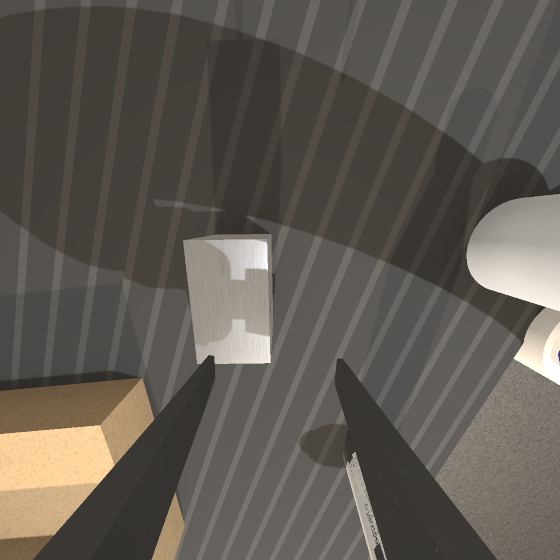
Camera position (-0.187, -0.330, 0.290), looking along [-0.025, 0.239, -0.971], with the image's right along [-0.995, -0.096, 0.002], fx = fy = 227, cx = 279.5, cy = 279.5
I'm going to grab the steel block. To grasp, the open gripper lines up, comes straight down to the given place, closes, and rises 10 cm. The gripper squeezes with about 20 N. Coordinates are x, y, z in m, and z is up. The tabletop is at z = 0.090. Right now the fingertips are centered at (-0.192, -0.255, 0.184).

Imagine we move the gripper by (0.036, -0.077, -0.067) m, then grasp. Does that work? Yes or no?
No

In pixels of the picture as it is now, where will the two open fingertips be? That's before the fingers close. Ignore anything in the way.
(193, 215) and (281, 217)

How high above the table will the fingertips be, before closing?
0.027 m

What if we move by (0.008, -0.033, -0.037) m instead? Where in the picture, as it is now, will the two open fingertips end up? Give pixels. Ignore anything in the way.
(219, 287) and (317, 289)

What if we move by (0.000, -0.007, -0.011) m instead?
(220, 345) and (332, 348)

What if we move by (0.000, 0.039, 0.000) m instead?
(213, 427) and (325, 429)
